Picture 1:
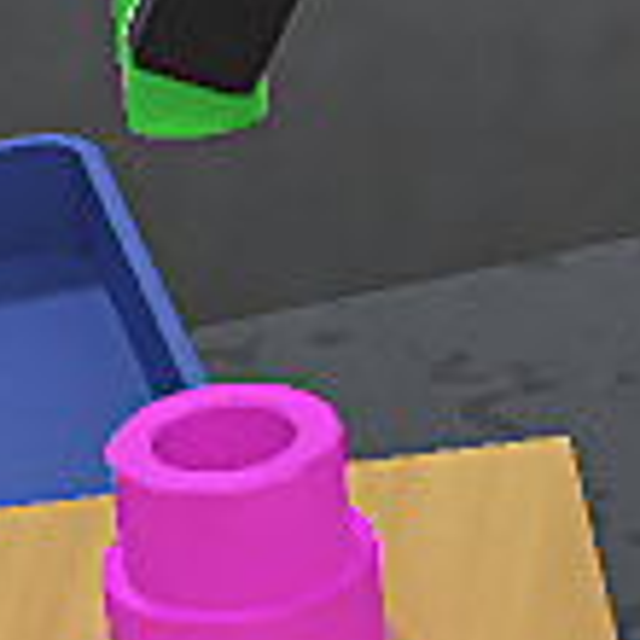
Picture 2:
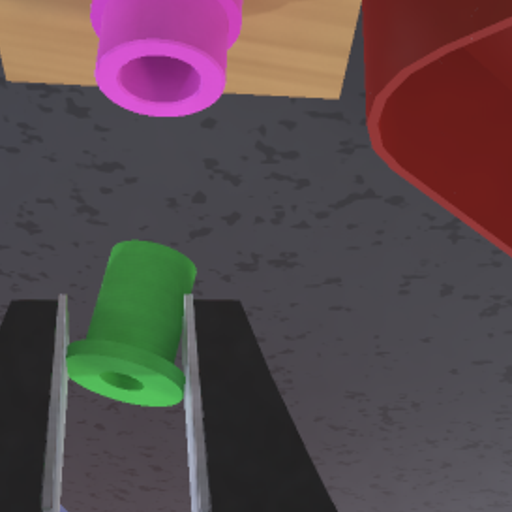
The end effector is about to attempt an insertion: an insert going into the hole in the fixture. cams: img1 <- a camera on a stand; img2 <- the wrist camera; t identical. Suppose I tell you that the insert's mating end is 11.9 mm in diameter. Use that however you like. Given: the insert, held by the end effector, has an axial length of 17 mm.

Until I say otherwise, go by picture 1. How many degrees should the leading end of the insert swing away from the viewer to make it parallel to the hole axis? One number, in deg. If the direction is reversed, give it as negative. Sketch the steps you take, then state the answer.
Leading end at [198, 116]
10 mm back along its center line: [184, 2]
If it were straight, that would be at [185, 8]
The difference has a component of 7.5 px away from the viewer
At about 4.76 px/mm, that's 7.5 / 4.76 = 1.6 mm
Its back end leans asin(1.6 / 10) = 9° that way, so its leading end points toward the viewer
Answer: 9

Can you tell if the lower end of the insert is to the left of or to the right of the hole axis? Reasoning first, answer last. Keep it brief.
Leading end at [198, 116], hole at [223, 435]
Gap along the axis ≈ 30.9 mm
Pushed straight in, it lands at [238, 442]
Its miss has a component of 13.8 px to the right
Scale that way ≈ 11.64 px/mm
Offset = 13.8 / 11.64 = 1.2 mm
Answer: right

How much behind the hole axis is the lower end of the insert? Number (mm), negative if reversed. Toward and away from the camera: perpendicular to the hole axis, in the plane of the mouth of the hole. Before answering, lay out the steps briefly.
Picture 1: leading end at [198, 116], hole at [223, 435]
Picture 2: leading end at [153, 262], hole at [159, 81]
Let g be the gap along the axis, d the offset away from picture 1's camera, and s the offset to the right in picture 1
s ≈ 1.2 mm
In picture 1 it looks 26.8 mm out along the axis: 0.89 g + 0.46 d = 26.8
In picture 2 it looks 1.5 mm across the axis (right is positive): -1.0 d - 0.07 s = 1.5
Solving: g = 30.9 mm, d = -1.6 mm
Answer: -1.6
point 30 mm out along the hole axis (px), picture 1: [184, 120]
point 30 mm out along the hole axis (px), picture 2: [142, 259]
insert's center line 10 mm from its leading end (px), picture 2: [135, 329]
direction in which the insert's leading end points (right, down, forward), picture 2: [0.25, -0.82, 0.52]
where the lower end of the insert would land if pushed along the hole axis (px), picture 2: [170, 77]

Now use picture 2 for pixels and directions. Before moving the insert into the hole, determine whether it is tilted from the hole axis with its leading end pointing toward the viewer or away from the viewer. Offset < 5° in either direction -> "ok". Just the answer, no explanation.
ok
